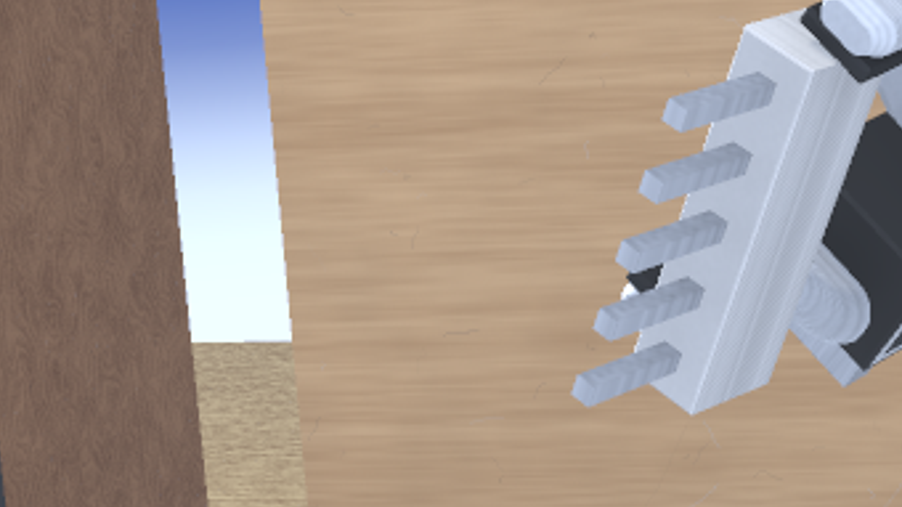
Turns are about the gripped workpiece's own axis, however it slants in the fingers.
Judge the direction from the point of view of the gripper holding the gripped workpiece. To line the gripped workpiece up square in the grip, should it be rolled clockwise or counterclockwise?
counterclockwise
